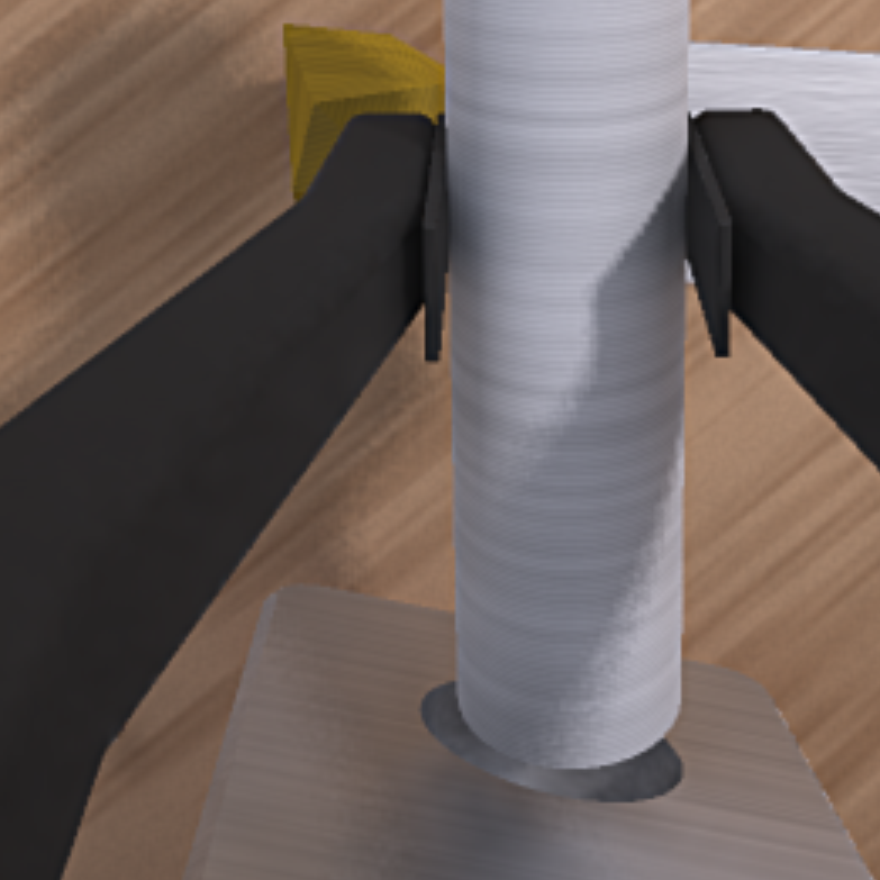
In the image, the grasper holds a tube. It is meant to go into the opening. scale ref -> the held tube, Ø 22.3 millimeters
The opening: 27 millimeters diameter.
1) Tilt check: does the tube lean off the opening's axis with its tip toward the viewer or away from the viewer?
away
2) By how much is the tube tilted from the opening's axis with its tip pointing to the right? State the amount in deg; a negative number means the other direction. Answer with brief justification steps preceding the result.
Tip at x=568, y=689
50 mm back along its center line: x=566, y=214
If it were straight, that would be at x=670, y=194
The difference has a component of 92.7 px to the left
At about 10.26 px/mm, that's 92.7 / 10.26 = 9.0 mm
Its back end leans asin(9.0 / 50) = 10° that way, so its tip points to the right
So: 10
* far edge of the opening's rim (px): x=561, y=688
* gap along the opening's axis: 5.3 mm
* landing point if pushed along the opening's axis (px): x=557, y=744
